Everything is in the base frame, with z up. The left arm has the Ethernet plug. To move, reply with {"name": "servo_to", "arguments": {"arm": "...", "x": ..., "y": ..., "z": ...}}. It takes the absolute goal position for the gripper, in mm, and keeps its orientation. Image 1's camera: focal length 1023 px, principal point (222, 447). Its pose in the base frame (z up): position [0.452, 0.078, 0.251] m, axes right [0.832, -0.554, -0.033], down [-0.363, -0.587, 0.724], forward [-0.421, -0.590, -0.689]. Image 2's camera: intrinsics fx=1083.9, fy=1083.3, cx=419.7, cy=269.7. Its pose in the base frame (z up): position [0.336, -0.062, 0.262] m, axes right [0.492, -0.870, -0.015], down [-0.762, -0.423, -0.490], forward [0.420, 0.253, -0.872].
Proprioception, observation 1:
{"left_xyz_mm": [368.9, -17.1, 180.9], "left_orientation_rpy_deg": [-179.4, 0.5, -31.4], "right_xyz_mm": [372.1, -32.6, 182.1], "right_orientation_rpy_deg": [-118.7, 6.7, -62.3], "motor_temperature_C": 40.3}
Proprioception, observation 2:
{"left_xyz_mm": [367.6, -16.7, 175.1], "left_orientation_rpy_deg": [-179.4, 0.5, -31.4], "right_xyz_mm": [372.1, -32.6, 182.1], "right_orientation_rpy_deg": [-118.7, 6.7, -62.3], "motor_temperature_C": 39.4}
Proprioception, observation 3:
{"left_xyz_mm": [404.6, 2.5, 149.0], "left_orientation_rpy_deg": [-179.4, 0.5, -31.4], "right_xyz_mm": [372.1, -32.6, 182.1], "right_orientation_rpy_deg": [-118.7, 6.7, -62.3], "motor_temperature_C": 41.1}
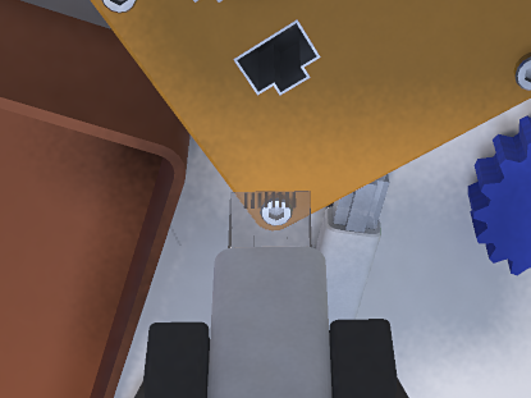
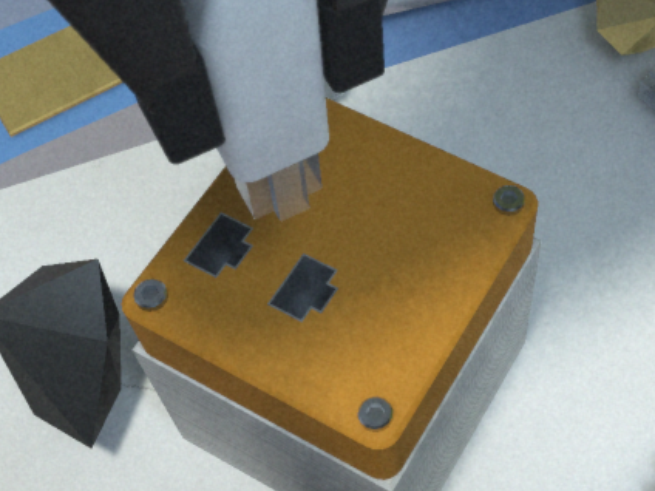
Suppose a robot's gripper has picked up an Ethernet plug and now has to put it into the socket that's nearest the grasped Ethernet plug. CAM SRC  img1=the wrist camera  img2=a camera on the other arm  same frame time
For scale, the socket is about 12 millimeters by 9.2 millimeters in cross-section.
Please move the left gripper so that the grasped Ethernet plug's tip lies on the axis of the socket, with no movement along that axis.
{"name": "servo_to", "arguments": {"arm": "left", "x": 407.6, "y": 5.3, "z": 149.0}}

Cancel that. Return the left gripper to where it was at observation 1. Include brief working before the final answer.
Now at [404.6, 2.5, 149.0]
Move by [-35.7, -19.6, 31.9]
x: 404.6 - 35.7 = 368.9
y: 2.5 - 19.6 = -17.1
z: 149.0 + 31.9 = 180.9
Final answer: {"name": "servo_to", "arguments": {"arm": "left", "x": 368.9, "y": -17.1, "z": 180.9}}
